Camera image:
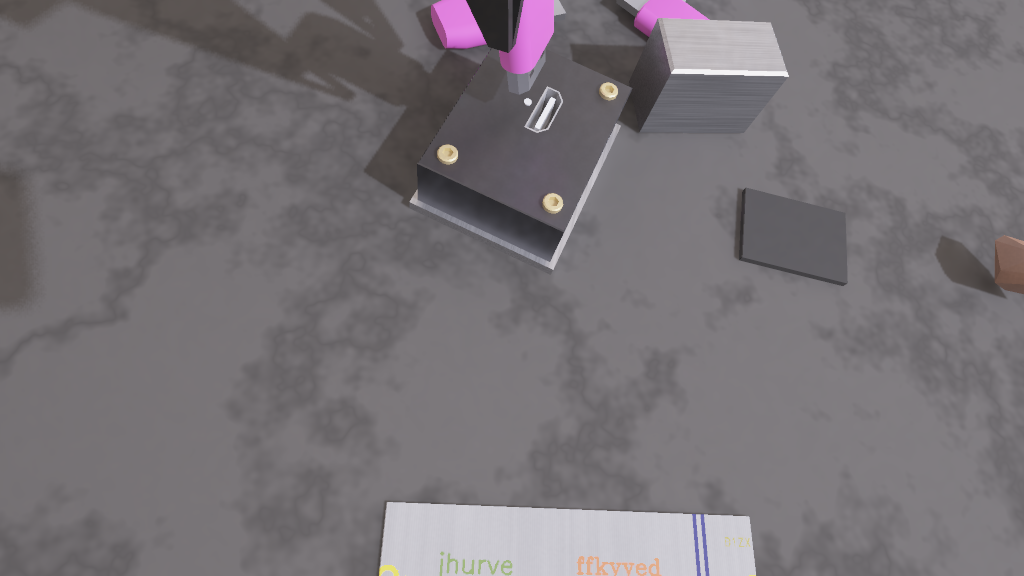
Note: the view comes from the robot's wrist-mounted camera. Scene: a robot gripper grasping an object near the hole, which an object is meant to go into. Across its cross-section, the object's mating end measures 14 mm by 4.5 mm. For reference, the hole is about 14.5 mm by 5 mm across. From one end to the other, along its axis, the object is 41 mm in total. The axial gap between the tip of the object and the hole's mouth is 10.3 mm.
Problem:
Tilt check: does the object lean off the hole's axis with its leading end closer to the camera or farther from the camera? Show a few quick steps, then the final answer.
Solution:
Leading end at [529, 73]
20 mm back along its center line: [525, 8]
If it were straight, that would be at [544, 8]
The difference has a component of 3.8 px closer to the camera
At about 3.37 px/mm, that's 3.8 / 3.37 = 1.1 mm
Its upper end leans asin(1.1 / 20) = 3° that way, so its leading end points farther from the camera
Final answer: Farther

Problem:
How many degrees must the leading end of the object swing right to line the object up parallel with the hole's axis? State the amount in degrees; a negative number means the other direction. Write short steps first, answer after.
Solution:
Leading end at [529, 73]
20 mm back along its center line: [525, 8]
If it were straight, that would be at [544, 8]
The difference has a component of 18.6 px left
At about 4.64 px/mm, that's 18.6 / 4.64 = 4.0 mm
Its upper end leans asin(4.0 / 20) = 12° that way, so its leading end points right
Final answer: -12

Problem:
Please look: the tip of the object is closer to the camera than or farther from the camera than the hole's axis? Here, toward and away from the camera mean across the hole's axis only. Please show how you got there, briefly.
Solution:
Leading end at [529, 73], hole at [545, 110]
Gap along the axis ≈ 10.3 mm
Pushed straight in, it lands at [522, 101]
Its miss has a component of 3.1 px farther from the camera
Scale that way ≈ 3.02 px/mm
Offset = 3.1 / 3.02 = 1.0 mm
Final answer: Farther
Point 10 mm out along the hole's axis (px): [553, 84]
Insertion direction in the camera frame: [-0.14, 0.38, 0.91]
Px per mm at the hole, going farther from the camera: 3.0
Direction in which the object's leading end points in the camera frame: [0.07, 0.37, 0.93]
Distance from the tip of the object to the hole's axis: 6.5 mm
